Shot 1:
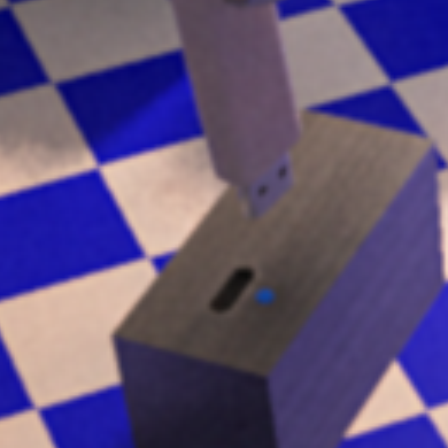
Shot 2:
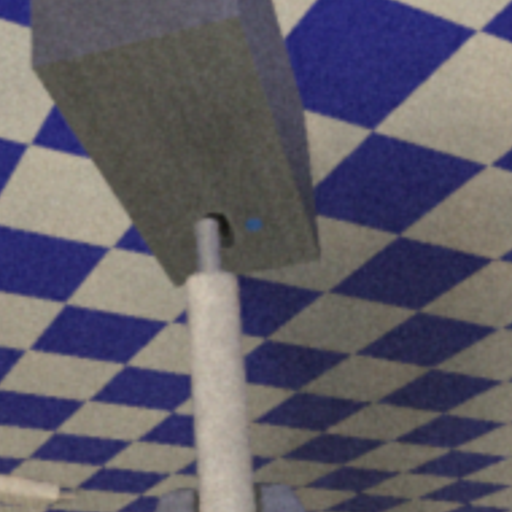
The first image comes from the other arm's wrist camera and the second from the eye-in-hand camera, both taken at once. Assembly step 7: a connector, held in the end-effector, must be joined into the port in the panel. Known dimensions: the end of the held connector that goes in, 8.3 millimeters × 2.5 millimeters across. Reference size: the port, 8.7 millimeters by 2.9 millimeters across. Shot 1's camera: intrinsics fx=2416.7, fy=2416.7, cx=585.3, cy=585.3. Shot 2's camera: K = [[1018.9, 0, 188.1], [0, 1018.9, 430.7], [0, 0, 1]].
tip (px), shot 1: (269, 198)
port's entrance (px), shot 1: (232, 289)
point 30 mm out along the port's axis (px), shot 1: (198, 77)
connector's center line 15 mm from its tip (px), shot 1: (246, 100)
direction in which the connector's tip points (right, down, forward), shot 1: [0.07, 0.61, 0.79]
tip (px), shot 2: (207, 233)
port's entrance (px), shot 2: (220, 230)
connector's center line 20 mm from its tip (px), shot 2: (219, 404)
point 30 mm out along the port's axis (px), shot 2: (237, 460)
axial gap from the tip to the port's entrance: 6.3 mm
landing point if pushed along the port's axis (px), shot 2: (204, 186)
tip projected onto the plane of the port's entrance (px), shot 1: (275, 240)
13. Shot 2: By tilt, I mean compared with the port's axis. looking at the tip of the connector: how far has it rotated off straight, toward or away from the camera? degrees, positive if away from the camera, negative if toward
-6°
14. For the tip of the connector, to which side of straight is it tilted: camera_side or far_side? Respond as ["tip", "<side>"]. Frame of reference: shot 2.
["tip", "camera_side"]
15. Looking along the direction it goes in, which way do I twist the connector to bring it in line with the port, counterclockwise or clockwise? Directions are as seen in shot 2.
Twist it 13° counterclockwise.
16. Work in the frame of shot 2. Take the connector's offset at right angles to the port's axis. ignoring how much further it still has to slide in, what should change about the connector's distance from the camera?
make it farther
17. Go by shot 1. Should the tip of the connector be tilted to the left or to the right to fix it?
The tip should be tilted to the left.
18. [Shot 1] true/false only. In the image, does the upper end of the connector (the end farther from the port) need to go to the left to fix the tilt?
false
